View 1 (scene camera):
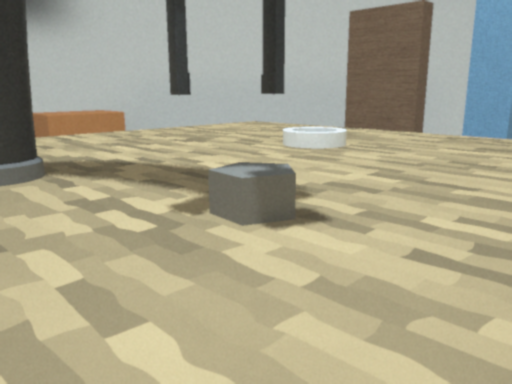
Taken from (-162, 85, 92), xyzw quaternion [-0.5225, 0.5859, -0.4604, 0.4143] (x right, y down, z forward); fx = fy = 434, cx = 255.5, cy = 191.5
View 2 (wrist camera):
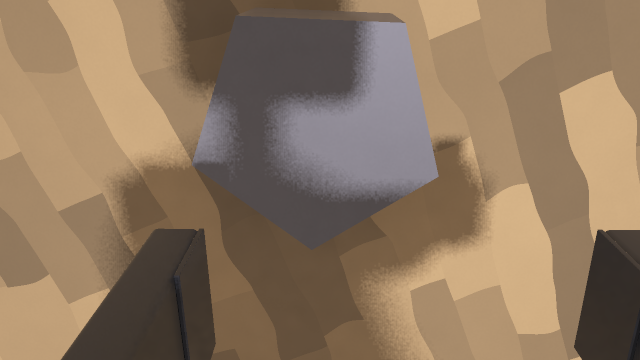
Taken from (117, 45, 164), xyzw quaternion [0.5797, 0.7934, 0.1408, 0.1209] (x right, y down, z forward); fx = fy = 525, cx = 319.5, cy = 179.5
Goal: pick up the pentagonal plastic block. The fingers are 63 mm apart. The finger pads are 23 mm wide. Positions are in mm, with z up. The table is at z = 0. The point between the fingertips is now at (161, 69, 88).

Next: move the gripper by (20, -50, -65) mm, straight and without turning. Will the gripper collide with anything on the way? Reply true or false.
true
